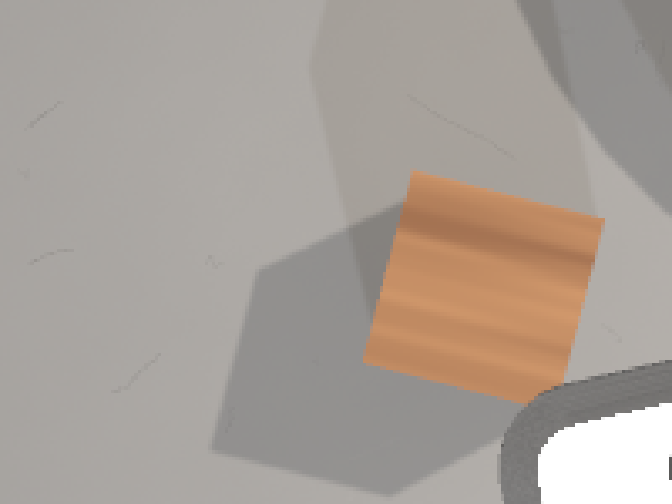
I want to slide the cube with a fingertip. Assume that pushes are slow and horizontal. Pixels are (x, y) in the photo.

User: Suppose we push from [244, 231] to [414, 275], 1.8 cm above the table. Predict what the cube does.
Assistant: It slides along with almost no turn.
